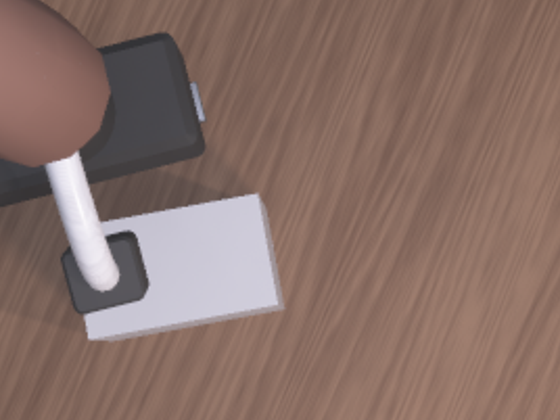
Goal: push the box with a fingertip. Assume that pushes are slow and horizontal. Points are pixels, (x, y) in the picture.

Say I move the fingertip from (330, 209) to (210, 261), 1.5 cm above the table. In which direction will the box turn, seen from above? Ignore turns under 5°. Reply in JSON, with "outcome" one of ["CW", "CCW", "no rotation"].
{"outcome": "no rotation"}
